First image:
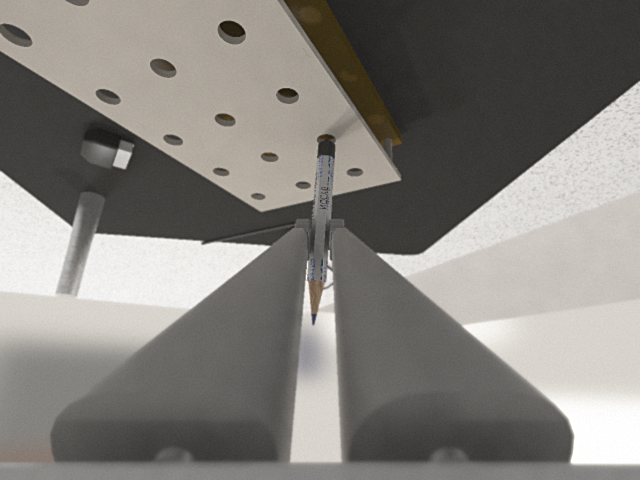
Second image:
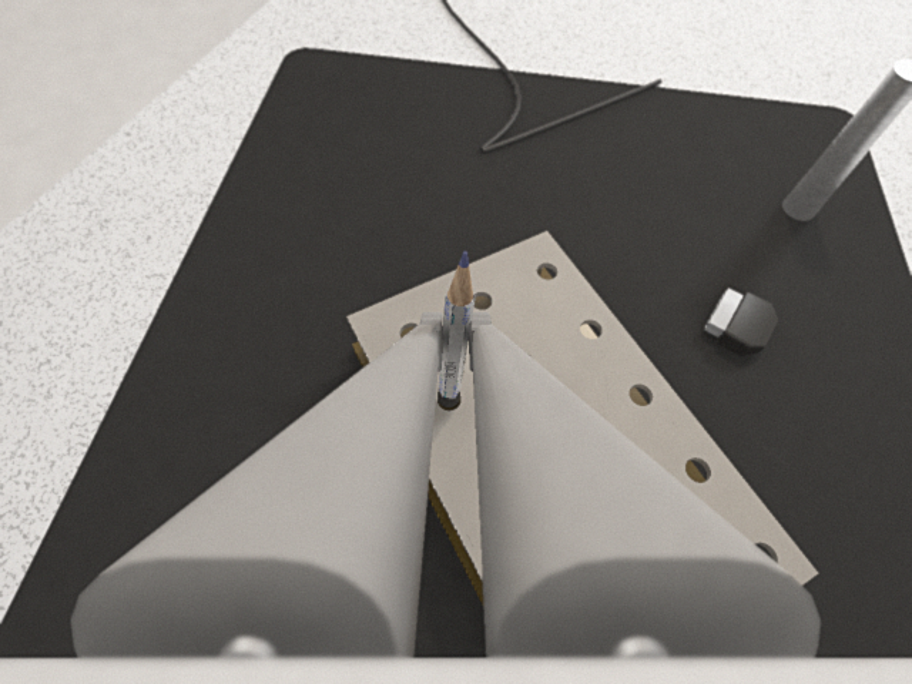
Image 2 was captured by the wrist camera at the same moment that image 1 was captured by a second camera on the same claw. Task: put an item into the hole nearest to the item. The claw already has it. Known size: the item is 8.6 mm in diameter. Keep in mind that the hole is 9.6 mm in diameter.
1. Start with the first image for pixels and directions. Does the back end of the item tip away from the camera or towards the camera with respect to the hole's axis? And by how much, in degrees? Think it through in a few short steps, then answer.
If it were straight, the item would be seen about 55° from end-on
It's seen about 58° from end-on
Its back end leans 58 - 55 = 3° away from the camera, so its leading end points towards the camera
So: Away, 3 degrees

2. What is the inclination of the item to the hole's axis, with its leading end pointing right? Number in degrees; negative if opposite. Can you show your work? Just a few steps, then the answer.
Leading end at (327, 143)
50 mm back along its center line: (319, 241)
If it were straight, that would be at (324, 240)
The difference has a component of 5.0 px left
At about 2.26 px/mm, that's 5.0 / 2.26 = 2.2 mm
Its back end leans asin(2.2 / 50) = 3° that way, so its leading end points right
So: 3

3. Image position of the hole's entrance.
(326, 140)

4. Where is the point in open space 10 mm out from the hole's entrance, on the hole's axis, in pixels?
(325, 157)

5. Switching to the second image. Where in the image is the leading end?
(448, 398)

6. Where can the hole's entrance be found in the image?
(449, 399)

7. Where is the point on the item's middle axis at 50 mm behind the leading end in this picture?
(456, 330)

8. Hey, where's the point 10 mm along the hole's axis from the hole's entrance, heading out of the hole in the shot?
(449, 389)

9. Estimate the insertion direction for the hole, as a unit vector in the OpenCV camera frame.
[-0.02, 0.49, 0.87]

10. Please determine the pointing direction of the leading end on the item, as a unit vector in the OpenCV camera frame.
[-0.07, 0.52, 0.85]

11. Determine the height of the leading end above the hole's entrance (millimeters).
2.8 mm

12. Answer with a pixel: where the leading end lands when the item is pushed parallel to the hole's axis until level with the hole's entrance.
(448, 401)

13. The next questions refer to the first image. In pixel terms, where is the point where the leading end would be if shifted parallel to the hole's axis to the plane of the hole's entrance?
(327, 139)

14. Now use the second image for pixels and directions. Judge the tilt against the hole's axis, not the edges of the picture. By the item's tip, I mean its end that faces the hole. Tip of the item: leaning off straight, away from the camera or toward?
Toward

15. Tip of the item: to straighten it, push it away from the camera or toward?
Away
